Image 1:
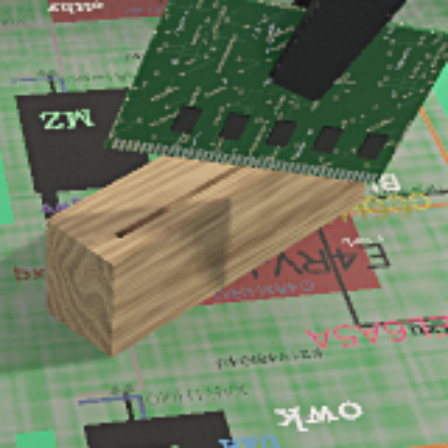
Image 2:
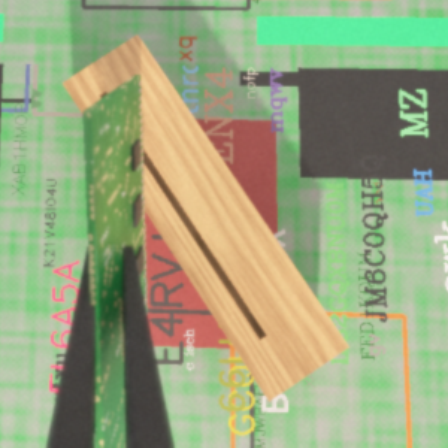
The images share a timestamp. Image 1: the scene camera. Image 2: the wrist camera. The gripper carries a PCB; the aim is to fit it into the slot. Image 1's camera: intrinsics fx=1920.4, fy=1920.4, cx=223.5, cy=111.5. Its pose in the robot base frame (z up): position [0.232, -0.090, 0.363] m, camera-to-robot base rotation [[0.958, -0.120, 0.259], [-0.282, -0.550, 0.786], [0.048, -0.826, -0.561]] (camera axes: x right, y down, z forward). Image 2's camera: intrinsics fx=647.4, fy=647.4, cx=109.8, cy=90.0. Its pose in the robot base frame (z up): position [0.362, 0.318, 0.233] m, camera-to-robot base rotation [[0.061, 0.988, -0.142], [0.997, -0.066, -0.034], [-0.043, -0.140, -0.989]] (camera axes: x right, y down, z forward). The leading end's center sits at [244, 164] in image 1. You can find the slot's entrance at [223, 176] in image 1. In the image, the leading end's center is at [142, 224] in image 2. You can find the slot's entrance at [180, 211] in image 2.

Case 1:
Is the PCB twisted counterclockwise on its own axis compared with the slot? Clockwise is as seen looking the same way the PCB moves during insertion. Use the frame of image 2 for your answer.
no
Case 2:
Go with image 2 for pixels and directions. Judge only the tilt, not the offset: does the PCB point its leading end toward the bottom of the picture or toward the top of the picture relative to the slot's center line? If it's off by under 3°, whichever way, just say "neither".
up
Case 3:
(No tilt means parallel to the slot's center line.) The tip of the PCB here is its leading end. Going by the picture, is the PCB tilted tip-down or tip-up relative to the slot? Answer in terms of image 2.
tip-up
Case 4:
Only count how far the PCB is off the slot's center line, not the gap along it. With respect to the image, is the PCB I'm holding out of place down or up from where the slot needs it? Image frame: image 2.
down
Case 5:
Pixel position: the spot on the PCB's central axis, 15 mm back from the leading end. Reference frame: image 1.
[264, 126]
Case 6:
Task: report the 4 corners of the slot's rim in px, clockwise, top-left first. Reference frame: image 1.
[117, 232], [314, 120], [320, 123], [123, 236]
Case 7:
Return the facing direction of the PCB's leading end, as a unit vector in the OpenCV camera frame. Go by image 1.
[-0.35, 0.72, 0.60]
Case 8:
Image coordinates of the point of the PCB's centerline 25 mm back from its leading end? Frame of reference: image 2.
[125, 260]
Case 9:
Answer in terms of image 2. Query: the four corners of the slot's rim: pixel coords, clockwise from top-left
[101, 98], [108, 94], [264, 331], [257, 336]
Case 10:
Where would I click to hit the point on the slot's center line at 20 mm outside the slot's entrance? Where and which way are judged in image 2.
[185, 215]
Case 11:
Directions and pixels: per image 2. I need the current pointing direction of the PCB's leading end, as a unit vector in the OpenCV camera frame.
[0.20, -0.14, 0.97]
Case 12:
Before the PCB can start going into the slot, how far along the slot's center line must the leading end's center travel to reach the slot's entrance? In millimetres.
11 mm
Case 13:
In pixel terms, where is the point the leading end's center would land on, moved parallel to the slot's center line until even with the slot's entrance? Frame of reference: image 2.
[142, 221]
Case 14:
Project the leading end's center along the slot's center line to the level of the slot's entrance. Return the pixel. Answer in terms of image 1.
[242, 198]
